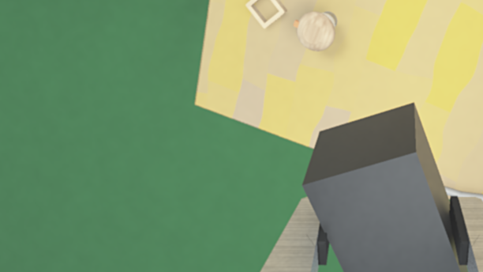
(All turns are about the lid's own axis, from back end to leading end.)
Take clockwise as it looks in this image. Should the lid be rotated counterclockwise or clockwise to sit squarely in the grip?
clockwise
